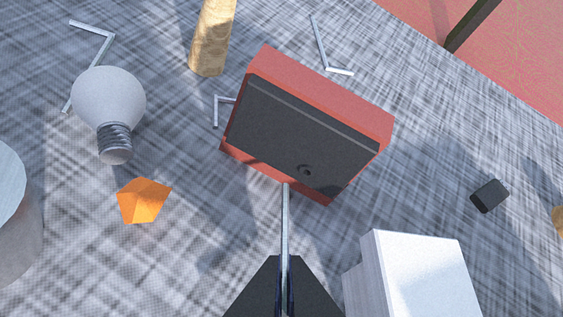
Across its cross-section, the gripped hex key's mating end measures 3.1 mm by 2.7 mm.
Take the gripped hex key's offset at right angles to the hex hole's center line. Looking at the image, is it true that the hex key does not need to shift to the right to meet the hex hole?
No
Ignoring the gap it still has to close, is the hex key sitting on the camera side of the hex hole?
No
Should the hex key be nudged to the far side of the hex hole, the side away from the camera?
No
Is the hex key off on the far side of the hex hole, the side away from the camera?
Yes
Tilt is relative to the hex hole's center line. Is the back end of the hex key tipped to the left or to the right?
right
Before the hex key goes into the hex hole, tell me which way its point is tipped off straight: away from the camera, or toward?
Toward
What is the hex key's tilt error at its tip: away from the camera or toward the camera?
The tip is off by 3.0° toward the camera.
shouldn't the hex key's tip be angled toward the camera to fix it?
no
